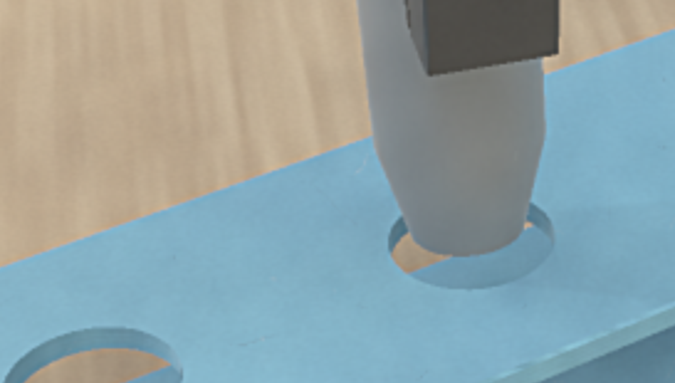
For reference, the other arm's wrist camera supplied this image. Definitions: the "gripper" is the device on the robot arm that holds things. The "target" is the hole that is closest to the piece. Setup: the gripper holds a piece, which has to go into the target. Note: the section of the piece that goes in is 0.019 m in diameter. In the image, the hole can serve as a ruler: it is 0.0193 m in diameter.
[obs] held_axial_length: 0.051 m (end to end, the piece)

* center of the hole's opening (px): [471, 238]
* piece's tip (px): [467, 225]
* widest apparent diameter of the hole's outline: 167 px
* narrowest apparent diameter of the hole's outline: 99 px
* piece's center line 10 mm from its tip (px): [460, 146]
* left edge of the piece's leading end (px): [409, 229]
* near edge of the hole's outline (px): [475, 289]
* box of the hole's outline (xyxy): [388, 190, 554, 289]
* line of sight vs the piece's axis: 58.7°
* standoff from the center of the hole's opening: 0.0031 m
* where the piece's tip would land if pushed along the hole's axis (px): [468, 247]
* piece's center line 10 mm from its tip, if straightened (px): [461, 149]
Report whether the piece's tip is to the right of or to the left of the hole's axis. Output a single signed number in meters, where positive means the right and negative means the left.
-0.0004
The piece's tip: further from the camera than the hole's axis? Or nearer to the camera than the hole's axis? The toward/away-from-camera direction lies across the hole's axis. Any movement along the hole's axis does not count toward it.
nearer
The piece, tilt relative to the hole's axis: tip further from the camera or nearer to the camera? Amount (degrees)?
4.2° nearer
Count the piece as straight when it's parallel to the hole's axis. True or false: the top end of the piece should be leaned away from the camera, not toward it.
False
